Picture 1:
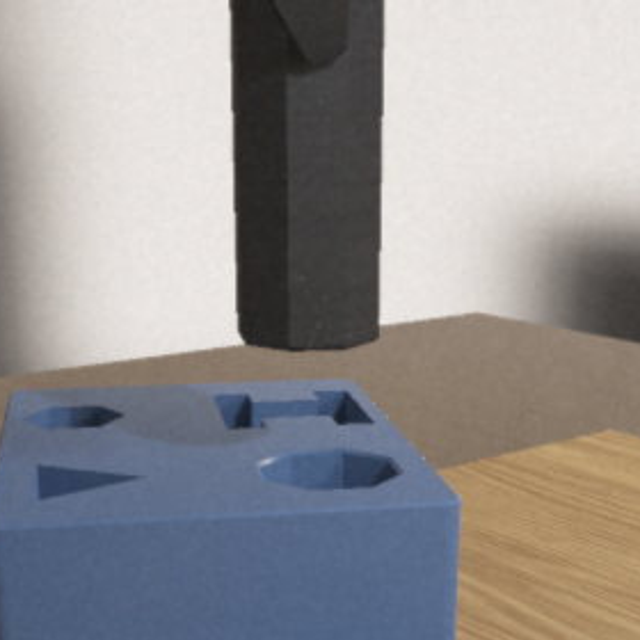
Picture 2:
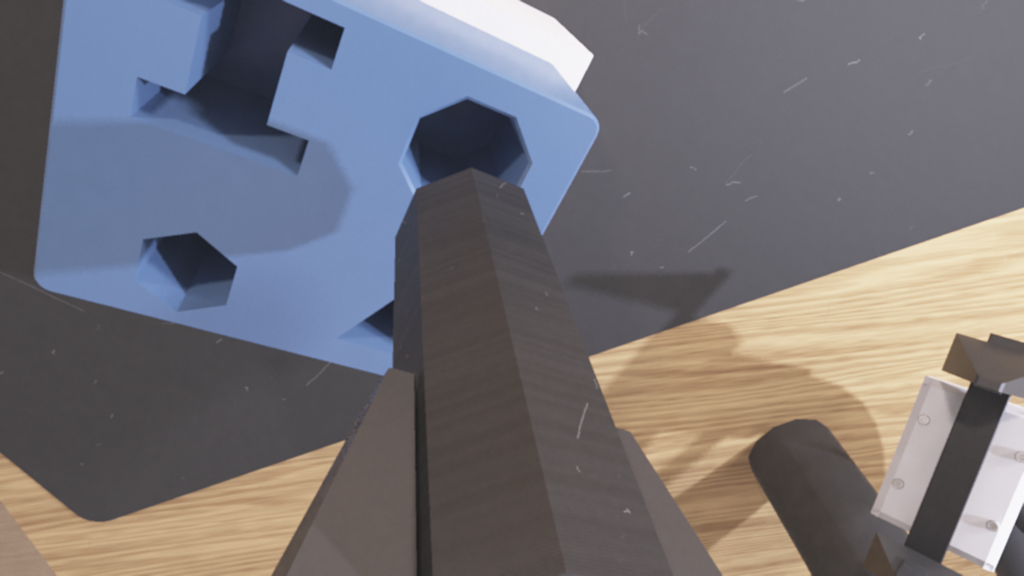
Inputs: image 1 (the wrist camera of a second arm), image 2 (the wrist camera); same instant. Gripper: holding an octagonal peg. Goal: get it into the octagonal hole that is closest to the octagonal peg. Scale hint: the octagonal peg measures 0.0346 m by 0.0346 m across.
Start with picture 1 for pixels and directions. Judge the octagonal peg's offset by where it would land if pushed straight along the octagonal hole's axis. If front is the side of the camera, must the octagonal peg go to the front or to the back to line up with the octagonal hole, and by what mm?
To the back, 1 mm.

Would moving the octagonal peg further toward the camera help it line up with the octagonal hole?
No

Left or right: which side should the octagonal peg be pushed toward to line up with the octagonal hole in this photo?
right

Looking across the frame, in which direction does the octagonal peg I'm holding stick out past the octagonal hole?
To the left.

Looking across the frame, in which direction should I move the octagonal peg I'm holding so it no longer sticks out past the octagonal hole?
To the right.
